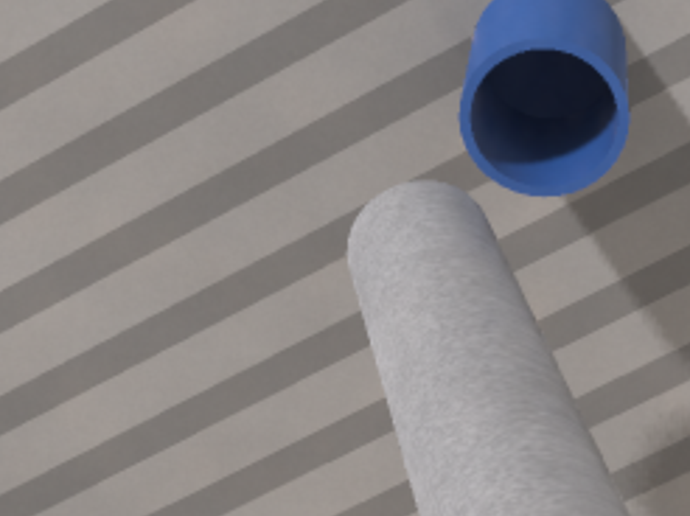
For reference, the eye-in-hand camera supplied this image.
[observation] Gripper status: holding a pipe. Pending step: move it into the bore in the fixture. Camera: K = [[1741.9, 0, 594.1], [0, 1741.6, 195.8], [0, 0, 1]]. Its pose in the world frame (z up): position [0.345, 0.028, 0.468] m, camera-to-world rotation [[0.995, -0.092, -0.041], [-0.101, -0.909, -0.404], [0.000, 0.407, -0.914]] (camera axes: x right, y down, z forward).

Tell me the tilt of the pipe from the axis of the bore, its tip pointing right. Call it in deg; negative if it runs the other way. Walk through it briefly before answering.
Tip at (420, 248)
50 mm back along its center line: (490, 431)
If it were straight, that would be at (378, 444)
The difference has a component of 108.3 px right
At about 9.05 px/mm, that's 108.3 / 9.05 = 12.0 mm
Its rear end leans asin(12.0 / 50) = 14° that way, so its tip points left
Answer: -14
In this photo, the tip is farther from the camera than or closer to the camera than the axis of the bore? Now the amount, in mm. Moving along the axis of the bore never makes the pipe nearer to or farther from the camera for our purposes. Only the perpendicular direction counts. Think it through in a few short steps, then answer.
Tip at (420, 248), bore at (544, 119)
Gap along the axis ≈ 9.9 mm
Pushed straight in, it lands at (426, 217)
Its miss has a component of 114.8 px farther from the camera
Scale that way ≈ 6.55 px/mm
Offset = 114.8 / 6.55 = 17.5 mm
Answer: Farther, 17.5 mm
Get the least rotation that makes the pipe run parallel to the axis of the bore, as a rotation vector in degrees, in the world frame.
[-1, -14, 0]
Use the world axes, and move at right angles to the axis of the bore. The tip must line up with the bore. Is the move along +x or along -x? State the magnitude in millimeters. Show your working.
Move right ≈ 14.2 mm, along [0.97, -0.26, 0.00]
Move farther from the camera ≈ -17.5 mm, along [-0.26, -0.97, 0.00]
x: 14.2 × 0.97 + -17.5 × -0.26 = 18.3 mm
Answer: +x, 18.3 mm
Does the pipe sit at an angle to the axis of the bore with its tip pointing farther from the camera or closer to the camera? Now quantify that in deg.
Farther, 3°
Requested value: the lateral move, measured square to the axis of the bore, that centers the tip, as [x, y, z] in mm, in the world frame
[18.3, 13.3, 0.0]
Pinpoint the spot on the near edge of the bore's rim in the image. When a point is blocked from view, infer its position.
(555, 49)
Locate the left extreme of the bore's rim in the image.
(470, 108)
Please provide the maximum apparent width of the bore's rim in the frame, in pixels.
148 px
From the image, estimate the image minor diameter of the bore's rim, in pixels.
137 px
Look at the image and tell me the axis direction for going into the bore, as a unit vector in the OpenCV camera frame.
[0.00, -0.41, 0.91]
